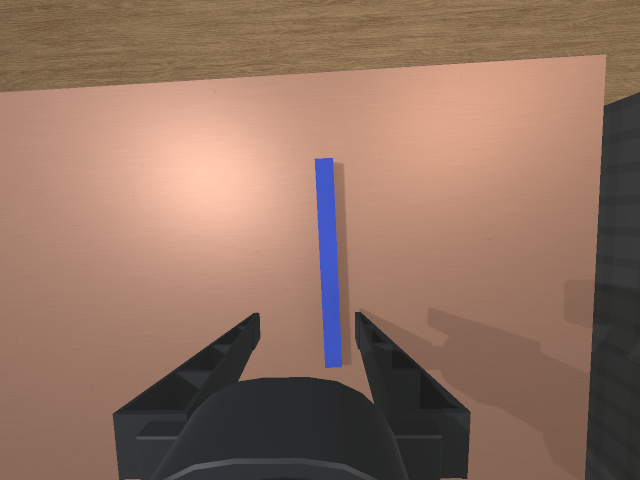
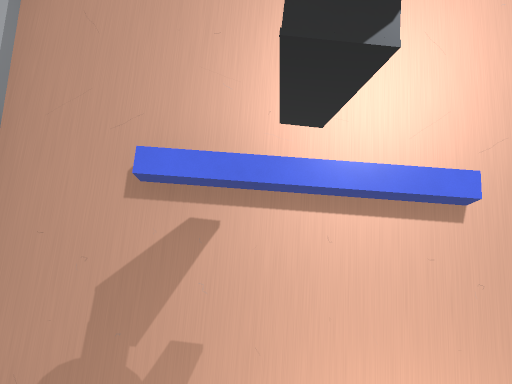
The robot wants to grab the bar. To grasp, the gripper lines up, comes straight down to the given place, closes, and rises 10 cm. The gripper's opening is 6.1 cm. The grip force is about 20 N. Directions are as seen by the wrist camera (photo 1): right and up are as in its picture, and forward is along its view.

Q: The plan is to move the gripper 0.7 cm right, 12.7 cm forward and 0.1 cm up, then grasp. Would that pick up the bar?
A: Yes.
